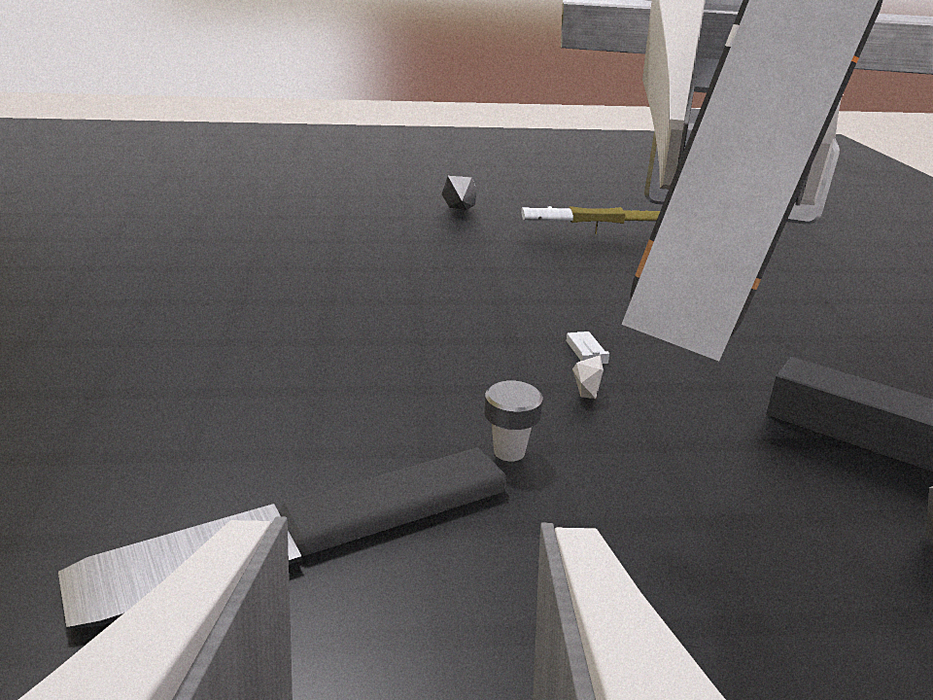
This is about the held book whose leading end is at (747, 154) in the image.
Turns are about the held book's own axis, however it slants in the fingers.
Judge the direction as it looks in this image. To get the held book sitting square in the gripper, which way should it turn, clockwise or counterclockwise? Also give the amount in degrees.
12° counterclockwise

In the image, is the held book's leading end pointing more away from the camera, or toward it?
Toward

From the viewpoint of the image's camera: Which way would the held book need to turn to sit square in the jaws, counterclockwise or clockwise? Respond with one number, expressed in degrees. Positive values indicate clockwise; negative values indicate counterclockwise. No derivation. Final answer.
-12
